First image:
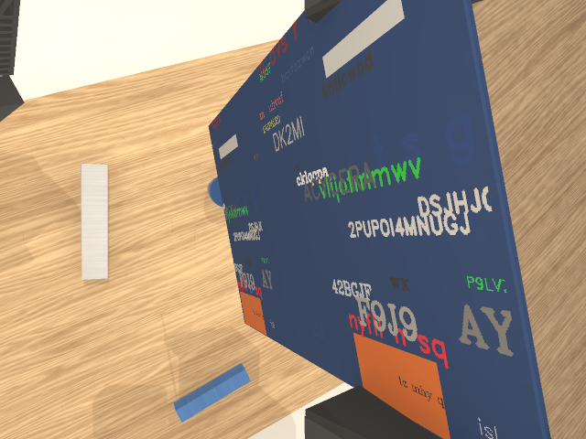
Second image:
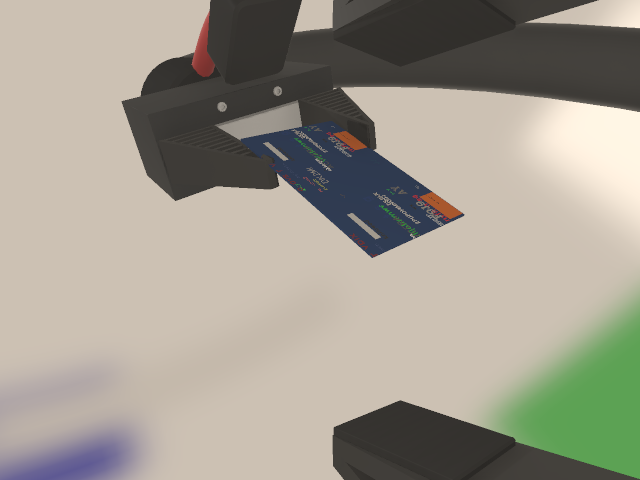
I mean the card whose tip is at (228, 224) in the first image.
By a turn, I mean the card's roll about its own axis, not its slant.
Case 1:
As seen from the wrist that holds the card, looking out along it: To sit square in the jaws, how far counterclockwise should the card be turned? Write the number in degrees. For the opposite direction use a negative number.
-10
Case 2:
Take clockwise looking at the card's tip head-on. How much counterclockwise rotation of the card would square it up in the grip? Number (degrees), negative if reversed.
10
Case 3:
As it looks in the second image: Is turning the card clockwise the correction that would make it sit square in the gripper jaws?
no
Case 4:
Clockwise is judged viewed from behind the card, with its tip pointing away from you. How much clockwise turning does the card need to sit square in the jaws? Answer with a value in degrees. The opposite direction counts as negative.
10
